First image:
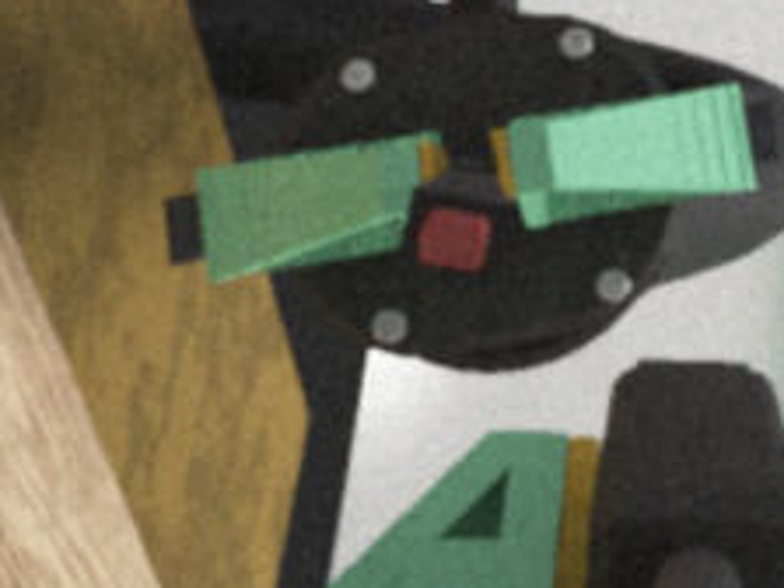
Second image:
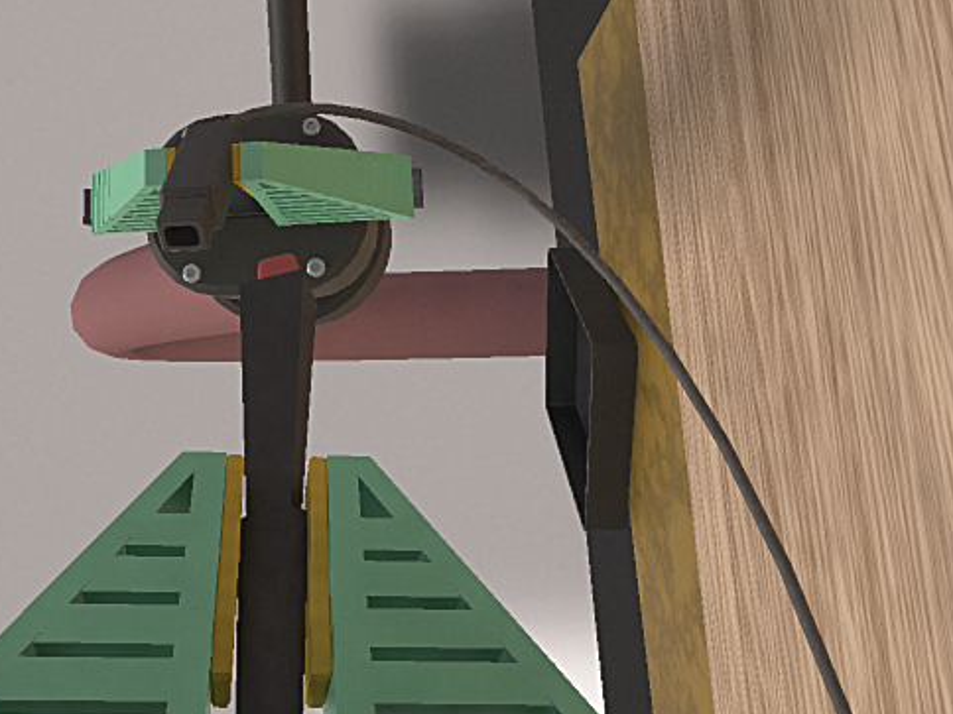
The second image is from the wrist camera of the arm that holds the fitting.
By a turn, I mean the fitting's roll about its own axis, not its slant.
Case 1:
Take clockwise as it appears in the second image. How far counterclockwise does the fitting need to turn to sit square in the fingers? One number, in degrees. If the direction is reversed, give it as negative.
-20
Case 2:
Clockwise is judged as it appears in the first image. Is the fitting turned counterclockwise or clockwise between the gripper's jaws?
clockwise
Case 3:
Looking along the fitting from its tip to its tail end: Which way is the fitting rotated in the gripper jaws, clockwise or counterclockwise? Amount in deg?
20 degrees clockwise
